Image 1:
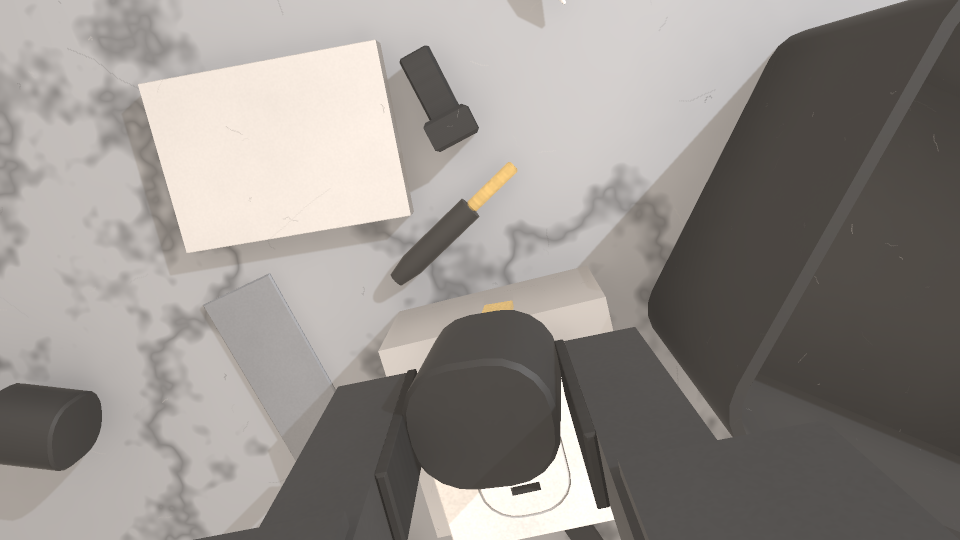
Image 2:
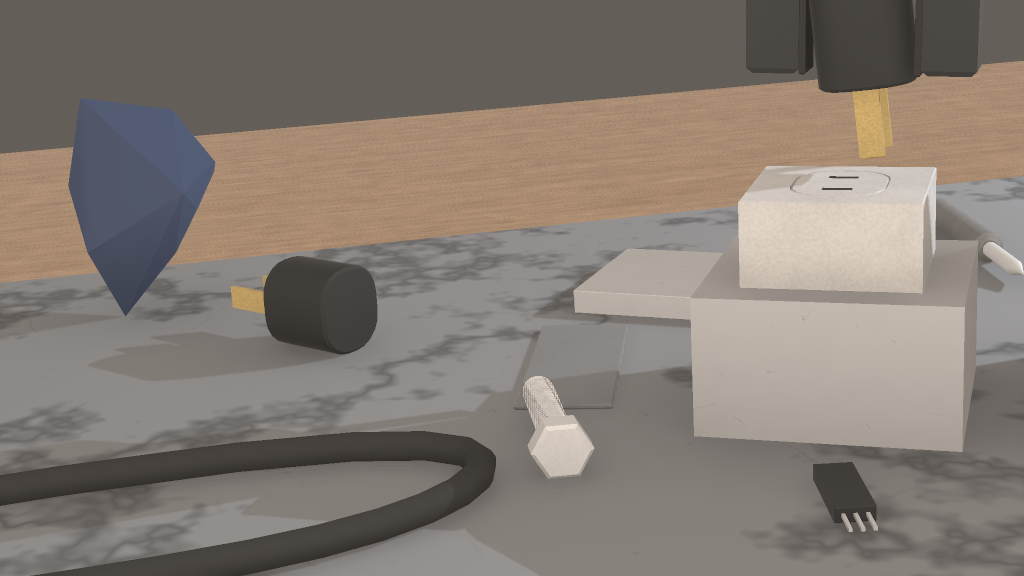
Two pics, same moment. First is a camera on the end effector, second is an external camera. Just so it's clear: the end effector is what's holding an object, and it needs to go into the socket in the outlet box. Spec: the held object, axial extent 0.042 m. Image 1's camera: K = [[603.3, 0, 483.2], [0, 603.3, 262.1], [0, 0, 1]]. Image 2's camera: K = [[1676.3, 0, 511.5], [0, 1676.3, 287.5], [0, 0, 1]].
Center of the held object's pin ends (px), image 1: [505, 331]
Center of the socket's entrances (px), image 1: [519, 465]
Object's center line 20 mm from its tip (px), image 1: [495, 369]
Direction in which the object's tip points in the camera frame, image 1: [0.13, -0.25, 0.96]
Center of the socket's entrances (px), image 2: [840, 183]
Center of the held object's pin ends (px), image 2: [876, 152]
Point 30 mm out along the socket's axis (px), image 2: [840, 56]
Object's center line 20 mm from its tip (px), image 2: [868, 75]
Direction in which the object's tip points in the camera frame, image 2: [0.15, 0.96, 0.23]
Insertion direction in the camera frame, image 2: [0.06, 0.96, 0.27]
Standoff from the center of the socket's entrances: 0.5 mm
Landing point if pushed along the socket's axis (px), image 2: [876, 154]
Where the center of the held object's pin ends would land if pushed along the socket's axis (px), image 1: [505, 331]
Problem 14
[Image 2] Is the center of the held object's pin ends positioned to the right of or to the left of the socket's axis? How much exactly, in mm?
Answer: 8.7 mm right
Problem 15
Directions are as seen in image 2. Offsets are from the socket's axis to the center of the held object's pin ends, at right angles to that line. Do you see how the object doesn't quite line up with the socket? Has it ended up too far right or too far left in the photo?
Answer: It's ended up too far right.
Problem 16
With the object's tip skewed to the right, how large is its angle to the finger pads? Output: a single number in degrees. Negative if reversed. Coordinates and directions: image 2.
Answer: 7.3
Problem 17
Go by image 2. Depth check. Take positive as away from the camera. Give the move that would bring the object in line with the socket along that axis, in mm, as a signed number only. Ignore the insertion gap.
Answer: -32.7
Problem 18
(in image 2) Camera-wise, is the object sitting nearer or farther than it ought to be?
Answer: farther
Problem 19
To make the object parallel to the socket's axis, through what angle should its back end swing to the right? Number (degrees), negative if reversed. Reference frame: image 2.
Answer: 5.9
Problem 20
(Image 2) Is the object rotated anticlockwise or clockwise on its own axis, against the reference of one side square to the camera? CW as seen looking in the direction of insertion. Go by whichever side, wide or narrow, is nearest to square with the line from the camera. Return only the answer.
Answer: Clockwise
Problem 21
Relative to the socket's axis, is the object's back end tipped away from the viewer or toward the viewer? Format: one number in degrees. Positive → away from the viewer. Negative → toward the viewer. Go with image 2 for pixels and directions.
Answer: 1.0
